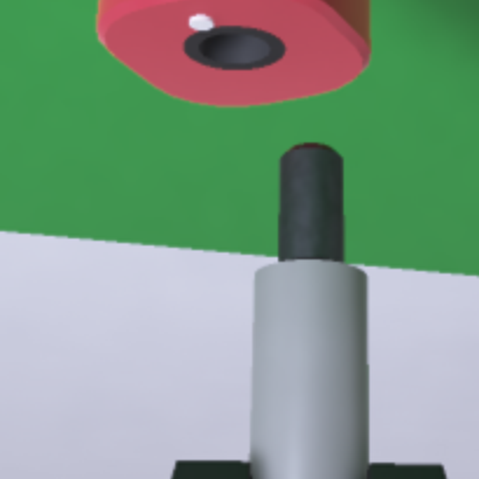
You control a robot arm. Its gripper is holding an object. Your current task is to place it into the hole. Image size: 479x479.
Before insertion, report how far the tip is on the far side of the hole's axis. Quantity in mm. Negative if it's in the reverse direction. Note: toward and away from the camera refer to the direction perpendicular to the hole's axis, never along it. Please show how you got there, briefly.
Tip at (311,151), hole at (234,48)
Gap along the axis ≈ 7.9 mm
Pushed straight in, it lands at (312,67)
Its miss has a component of 16.9 px further from the camera
Scale that way ≈ 4.86 px/mm
Offset = 16.9 / 4.86 = 3.5 mm
Final answer: +3.5
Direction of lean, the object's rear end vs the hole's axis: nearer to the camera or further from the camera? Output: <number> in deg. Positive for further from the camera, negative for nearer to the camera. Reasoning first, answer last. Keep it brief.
If it were straight, the object would be seen about 68° from end-on
It's seen about 68° from end-on
Its rear end leans 68 - 68 = 0°
Final answer: 0
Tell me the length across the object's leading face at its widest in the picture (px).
45 px
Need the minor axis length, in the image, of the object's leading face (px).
17 px
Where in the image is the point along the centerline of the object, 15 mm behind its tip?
(310,325)
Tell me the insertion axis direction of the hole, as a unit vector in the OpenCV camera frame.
[0.02, -0.86, 0.51]
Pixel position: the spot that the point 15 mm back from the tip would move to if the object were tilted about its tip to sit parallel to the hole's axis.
(310,325)
